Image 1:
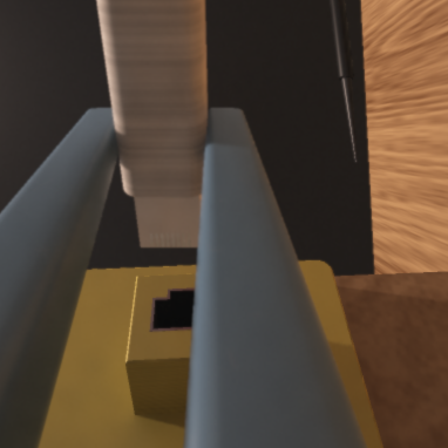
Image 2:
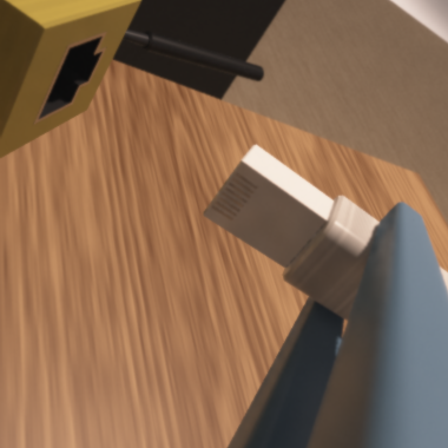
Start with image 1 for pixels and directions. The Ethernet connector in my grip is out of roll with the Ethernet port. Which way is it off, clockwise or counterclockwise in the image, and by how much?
Clockwise, by 3.0°.
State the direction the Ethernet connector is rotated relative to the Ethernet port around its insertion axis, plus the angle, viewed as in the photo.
clockwise, 3.0°
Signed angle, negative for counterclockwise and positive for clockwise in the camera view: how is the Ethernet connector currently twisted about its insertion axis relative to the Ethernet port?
3.0°
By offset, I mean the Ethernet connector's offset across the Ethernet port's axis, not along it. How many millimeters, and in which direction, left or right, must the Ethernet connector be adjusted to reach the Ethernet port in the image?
0.6 mm, right
